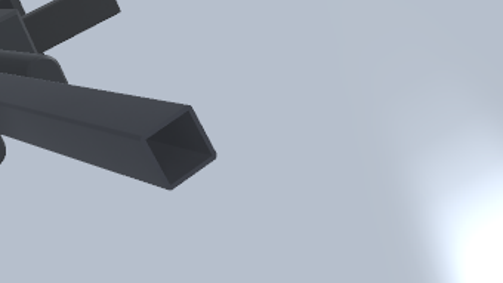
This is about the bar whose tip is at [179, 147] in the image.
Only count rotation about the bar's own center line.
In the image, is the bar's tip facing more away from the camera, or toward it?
toward
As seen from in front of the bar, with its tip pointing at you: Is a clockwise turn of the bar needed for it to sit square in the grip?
yes
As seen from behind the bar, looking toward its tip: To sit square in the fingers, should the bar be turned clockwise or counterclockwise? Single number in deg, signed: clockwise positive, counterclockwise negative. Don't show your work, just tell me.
-5
